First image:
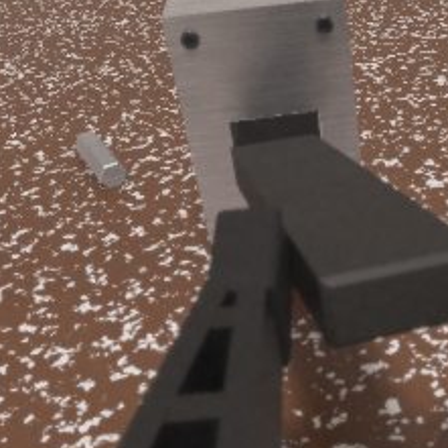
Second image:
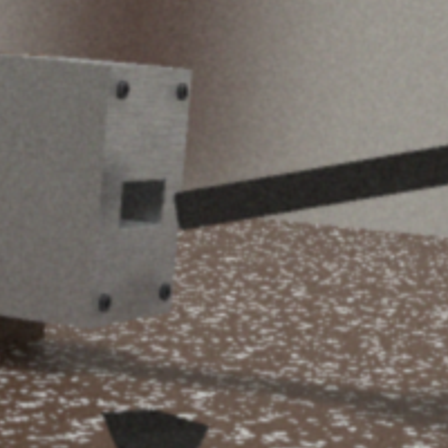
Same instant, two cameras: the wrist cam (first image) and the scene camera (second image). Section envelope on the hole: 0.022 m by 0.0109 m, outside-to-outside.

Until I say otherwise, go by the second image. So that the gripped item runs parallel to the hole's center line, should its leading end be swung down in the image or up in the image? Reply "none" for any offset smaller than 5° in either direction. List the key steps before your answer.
Leading end at (186, 210)
50 mm back along its center line: (394, 174)
If it were straight, that would be at (387, 236)
The difference has a component of 62.5 px up in the image
At about 4.43 px/mm, that's 62.5 / 4.43 = 14.1 mm
Its tail end leans asin(14.1 / 50) = 16° that way, so its leading end points down in the image
So: Up

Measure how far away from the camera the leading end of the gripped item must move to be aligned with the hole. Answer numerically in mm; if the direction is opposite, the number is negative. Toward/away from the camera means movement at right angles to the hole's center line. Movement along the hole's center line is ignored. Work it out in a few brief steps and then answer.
The second image: leading end at (186, 210), hole at (142, 204)
The first image: leading end at (274, 158), hole at (276, 137)
Let g be the gap along the axis, d the offset away from the second image's camera, and s the offset downward in the second image
s ≈ 0.2 mm
In the second image it looks 10.3 mm out along the axis: 0.89 g + 0.45 d = 10.3
In the first image it looks -0.6 mm across the axis (right is positive): 1.0 d + 0.01 s = -0.6
Solving: g = 11.9 mm, d = -0.6 mm
So: +0.6

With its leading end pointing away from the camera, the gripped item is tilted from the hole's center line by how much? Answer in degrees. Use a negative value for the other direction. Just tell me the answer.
-9

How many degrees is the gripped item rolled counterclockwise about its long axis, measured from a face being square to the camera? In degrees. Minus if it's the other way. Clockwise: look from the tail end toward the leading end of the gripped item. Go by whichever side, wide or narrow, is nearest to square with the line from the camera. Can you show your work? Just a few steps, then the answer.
Across its leading end, its midline runs from (184, 195) to (189, 225)
Square to the camera, that would run from (184, 195) to (189, 225)
So it's rolled about 0°
So: 0
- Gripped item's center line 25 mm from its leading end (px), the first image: (292, 176)
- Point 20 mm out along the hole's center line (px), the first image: (278, 173)
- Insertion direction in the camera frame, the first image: [-0.11, -0.54, 0.83]
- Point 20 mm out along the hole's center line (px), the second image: (219, 213)
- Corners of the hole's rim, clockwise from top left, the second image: (123, 182), (165, 180), (161, 224), (119, 229)
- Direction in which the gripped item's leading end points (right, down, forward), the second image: [-0.96, 0.17, 0.22]
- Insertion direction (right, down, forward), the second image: [-0.92, -0.10, 0.38]
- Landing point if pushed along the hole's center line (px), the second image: (141, 204)
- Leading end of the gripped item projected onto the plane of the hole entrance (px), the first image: (274, 138)
